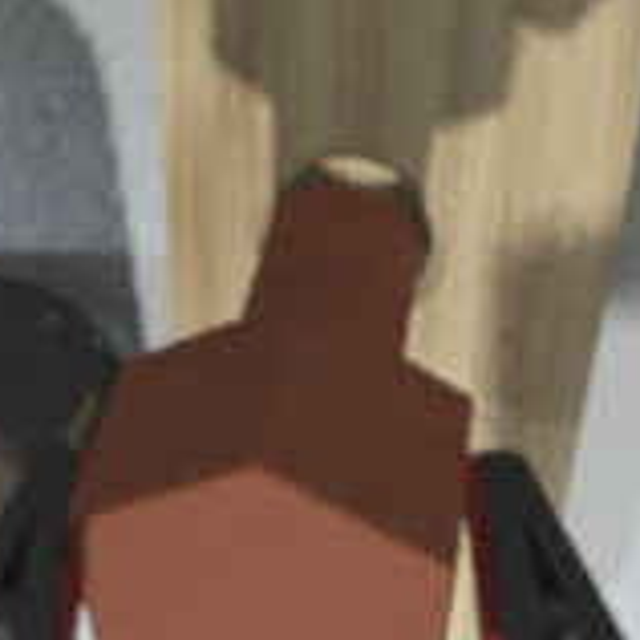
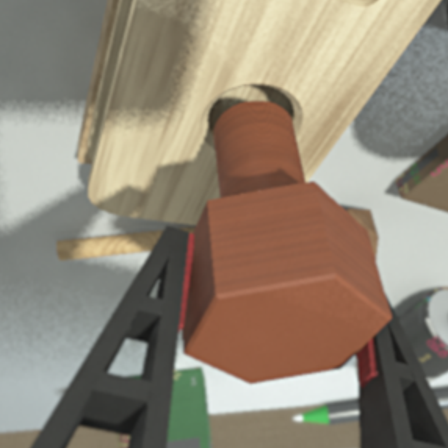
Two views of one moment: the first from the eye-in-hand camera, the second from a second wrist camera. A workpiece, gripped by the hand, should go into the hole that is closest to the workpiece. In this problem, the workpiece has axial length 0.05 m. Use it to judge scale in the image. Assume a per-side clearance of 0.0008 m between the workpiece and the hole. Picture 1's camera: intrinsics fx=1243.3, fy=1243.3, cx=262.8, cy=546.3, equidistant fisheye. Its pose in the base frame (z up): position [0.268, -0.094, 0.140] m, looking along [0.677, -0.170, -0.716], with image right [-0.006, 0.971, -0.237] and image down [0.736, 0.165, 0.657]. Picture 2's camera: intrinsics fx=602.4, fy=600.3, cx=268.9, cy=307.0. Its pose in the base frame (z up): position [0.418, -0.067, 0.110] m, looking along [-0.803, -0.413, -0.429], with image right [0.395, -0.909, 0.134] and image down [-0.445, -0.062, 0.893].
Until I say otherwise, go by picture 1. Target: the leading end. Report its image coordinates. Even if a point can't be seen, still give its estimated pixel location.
(343, 245)
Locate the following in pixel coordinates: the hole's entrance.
(347, 240)
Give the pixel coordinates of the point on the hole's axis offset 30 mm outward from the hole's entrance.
(286, 396)
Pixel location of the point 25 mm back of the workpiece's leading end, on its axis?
(308, 400)
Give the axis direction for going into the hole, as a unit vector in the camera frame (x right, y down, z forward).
[0.24, -0.66, 0.72]
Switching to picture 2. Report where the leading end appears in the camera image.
(253, 130)
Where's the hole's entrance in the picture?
(251, 123)
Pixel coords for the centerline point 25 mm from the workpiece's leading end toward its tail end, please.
(268, 220)
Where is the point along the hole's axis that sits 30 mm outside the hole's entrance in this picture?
(271, 245)
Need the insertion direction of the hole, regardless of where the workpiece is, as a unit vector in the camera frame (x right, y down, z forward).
[-0.13, -0.89, 0.43]
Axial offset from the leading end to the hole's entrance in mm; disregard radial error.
1.6 mm
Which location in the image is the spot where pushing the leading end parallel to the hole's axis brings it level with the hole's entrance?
(252, 124)
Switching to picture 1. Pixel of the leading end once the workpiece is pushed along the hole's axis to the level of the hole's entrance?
(346, 238)
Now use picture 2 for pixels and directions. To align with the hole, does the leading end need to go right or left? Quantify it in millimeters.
0.1 mm left
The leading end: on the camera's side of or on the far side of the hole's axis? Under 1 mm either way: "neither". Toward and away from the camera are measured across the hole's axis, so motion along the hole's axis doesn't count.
neither
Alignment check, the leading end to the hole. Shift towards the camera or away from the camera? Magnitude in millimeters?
0.3 mm towards
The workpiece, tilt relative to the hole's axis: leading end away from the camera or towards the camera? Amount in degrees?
7.7° away
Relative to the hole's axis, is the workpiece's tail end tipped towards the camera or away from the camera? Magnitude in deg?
7.7° towards
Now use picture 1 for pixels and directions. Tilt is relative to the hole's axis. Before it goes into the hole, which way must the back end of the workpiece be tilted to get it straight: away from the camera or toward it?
The back end must be tilted 5.5° toward the camera.
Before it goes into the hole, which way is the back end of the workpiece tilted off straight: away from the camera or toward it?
The back end is tilted 5.5° away from the camera.
